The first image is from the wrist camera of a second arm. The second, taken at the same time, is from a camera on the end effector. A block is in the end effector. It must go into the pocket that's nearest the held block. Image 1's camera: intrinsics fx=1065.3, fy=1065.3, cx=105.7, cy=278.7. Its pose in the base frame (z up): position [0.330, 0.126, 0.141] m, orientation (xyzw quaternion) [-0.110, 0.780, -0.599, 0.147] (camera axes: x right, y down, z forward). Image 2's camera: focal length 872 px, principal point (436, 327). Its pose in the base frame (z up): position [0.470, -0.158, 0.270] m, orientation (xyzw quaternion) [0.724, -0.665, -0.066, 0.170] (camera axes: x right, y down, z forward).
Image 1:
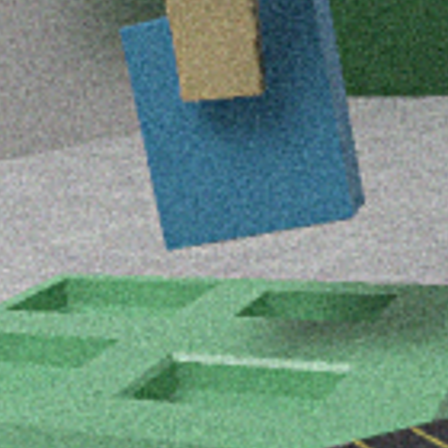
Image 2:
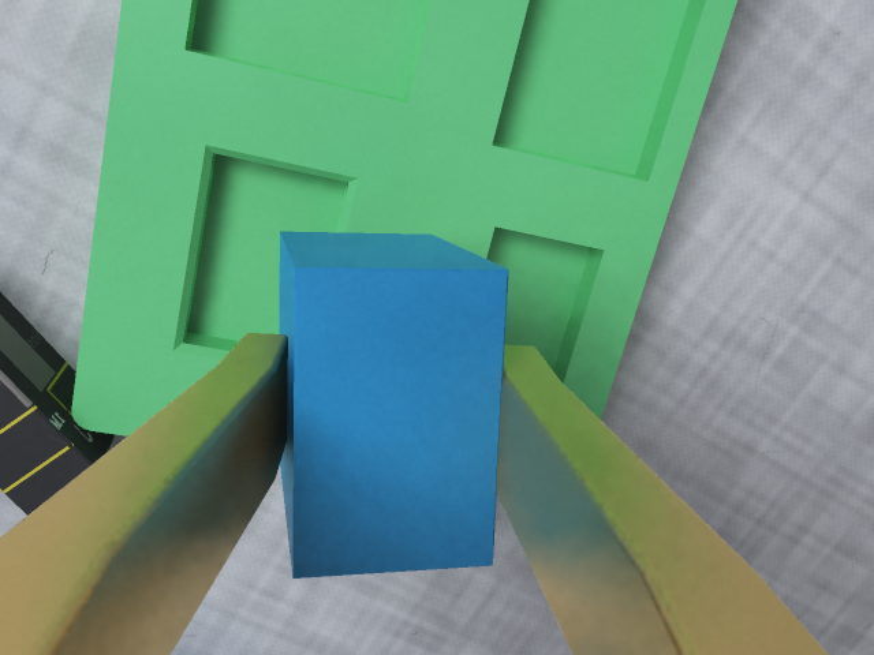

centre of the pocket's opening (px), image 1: (235, 380)
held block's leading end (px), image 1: (268, 226)
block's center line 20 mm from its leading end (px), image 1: (254, 158)
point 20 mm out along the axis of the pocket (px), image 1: (230, 312)
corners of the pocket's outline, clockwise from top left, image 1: (121, 395), (174, 354), (347, 366), (308, 412)
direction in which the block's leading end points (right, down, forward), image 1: [0.21, 0.97, 0.12]
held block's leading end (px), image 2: (354, 344)
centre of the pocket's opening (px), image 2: (263, 266)
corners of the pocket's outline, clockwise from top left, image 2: (212, 154), (349, 183), (310, 367), (181, 345)
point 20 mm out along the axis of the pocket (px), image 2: (259, 287)
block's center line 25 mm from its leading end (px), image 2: (369, 370)
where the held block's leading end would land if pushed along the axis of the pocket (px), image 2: (348, 295)
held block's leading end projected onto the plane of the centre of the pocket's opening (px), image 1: (276, 354)
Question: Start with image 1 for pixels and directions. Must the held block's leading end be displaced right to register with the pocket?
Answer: no
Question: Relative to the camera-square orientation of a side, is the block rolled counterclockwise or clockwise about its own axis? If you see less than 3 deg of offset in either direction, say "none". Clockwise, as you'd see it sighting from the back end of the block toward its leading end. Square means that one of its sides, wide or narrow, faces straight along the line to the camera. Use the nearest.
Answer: clockwise
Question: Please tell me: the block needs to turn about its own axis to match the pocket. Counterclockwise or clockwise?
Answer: clockwise
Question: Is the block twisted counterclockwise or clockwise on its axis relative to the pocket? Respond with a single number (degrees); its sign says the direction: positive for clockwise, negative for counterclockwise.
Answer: -10
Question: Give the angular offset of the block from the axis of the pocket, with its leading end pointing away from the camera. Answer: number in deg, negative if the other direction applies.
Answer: -6
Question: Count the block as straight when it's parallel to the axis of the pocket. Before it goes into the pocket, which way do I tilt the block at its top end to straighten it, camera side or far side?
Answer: Camera side
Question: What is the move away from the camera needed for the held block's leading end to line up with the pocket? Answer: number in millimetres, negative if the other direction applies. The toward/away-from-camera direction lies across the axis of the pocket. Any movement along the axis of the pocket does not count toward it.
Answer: -21.1
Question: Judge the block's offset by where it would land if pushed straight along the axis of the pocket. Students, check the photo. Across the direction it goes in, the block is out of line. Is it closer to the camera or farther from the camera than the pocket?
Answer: Farther
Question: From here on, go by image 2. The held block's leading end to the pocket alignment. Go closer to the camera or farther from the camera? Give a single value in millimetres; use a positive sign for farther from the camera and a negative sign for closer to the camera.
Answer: -7.4
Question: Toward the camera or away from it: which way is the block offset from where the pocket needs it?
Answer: Away
